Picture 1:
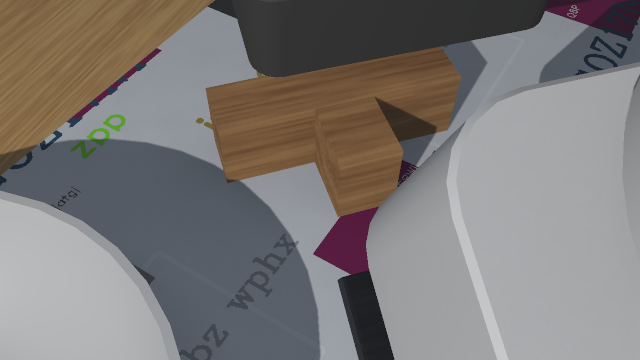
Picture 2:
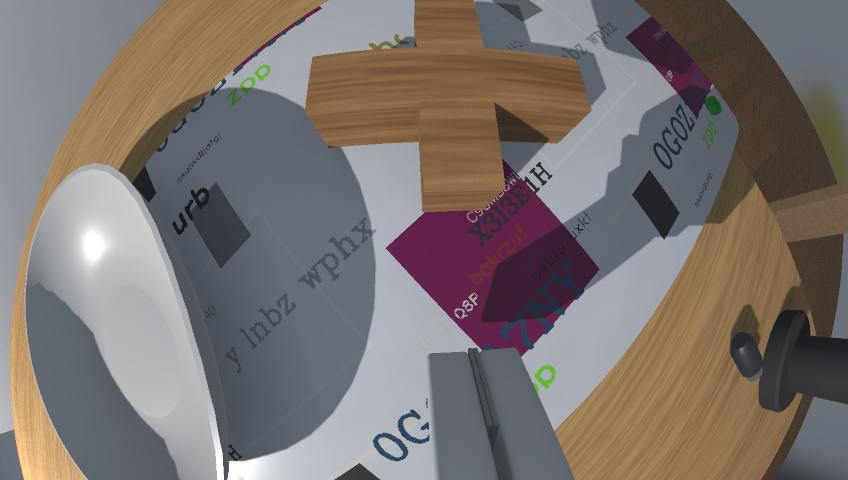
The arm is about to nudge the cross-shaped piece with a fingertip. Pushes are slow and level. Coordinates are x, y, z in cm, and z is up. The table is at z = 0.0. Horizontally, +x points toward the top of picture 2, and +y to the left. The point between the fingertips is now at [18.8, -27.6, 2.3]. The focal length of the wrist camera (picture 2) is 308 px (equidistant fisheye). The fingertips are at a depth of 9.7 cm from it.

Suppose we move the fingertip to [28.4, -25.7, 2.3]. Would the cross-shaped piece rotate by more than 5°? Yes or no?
Yes

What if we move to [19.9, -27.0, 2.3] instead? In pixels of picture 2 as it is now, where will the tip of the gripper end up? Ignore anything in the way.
[452, 335]

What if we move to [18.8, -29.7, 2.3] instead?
[527, 363]
